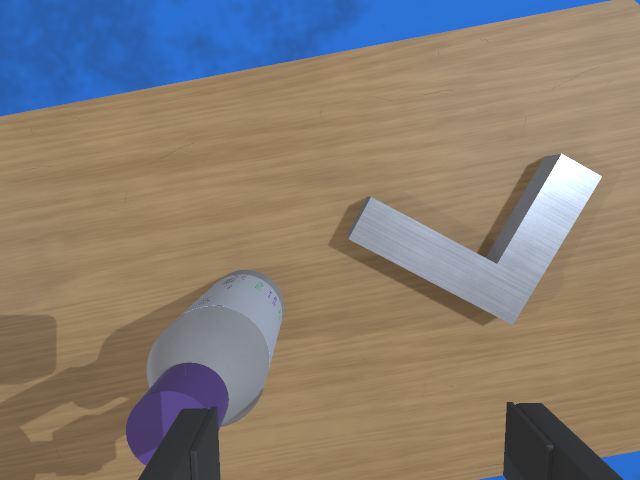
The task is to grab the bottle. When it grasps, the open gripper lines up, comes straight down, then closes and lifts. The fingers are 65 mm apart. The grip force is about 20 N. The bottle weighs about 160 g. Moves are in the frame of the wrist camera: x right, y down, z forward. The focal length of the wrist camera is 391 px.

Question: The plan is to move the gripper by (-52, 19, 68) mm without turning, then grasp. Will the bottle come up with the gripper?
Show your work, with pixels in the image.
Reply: Open fingertips: (133, 402) and (296, 399)
Their height above the table: 105 mm
Way in: clear.
The fingers overlap it by 32 mm from their tips.
Width at the pads: 40 mm
Once gripped, the pads press on it about 30° from head-on.
Weight: about 160 g
Center of mass: (226, 339), 7 mm horizontally from the middle of where it's gripped
The pads can hold that.
Answer: Yes
